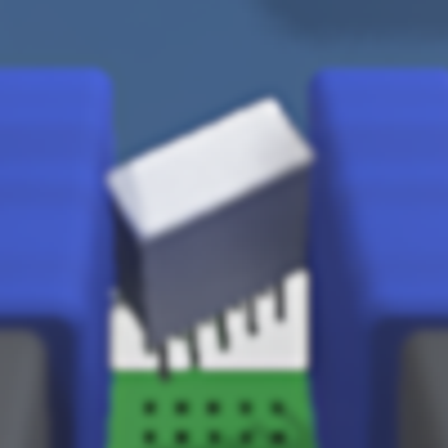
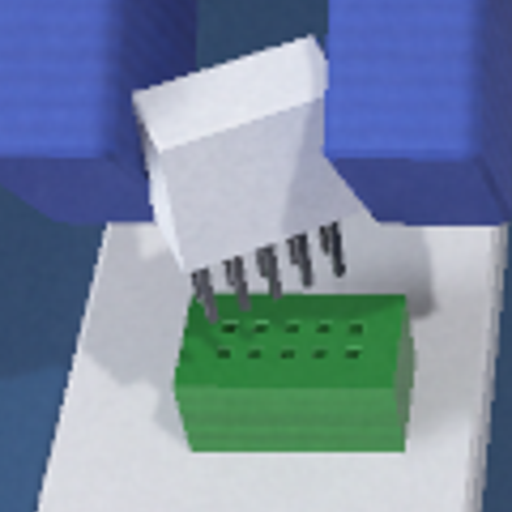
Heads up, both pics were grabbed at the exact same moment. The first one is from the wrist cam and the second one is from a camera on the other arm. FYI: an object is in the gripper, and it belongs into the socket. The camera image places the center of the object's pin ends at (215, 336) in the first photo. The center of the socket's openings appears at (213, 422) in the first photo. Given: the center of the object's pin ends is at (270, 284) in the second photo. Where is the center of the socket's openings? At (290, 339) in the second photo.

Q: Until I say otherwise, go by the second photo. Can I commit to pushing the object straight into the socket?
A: No. Twist the object 29 degrees clockwise, as seen from its top. Shift the object 1 mm right and 2 mm to the far side. Then push it straight in.

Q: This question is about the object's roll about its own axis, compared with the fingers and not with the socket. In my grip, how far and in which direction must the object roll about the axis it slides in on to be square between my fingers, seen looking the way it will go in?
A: 29° clockwise

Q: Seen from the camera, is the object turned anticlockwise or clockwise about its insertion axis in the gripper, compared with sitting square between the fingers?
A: Anticlockwise
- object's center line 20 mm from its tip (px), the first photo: (208, 173)
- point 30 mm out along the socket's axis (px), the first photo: (218, 187)
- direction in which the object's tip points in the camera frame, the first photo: [0.04, 0.75, 0.66]
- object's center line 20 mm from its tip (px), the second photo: (239, 97)
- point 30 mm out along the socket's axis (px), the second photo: (231, 67)
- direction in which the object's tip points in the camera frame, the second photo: [-0.04, 0.66, 0.75]
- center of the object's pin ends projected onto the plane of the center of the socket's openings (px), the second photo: (286, 358)
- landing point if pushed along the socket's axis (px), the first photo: (213, 399)
